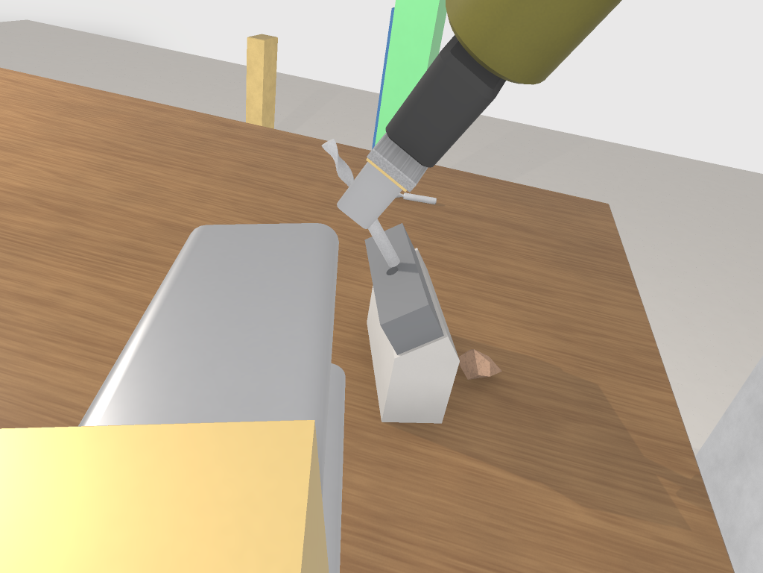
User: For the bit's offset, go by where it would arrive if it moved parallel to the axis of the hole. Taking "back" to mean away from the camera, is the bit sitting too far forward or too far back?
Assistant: too far back
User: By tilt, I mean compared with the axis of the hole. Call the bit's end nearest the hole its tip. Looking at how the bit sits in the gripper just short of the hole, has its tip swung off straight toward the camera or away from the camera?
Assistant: Its tip has swung 2° away from the camera.
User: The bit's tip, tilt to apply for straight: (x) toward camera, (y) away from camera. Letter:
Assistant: x
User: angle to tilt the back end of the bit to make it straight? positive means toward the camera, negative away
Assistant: -2°
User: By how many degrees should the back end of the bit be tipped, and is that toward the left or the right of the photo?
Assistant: 2°, toward the right.
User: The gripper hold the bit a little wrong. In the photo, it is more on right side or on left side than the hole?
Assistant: Right side
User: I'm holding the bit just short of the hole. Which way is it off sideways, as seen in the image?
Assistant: Right.
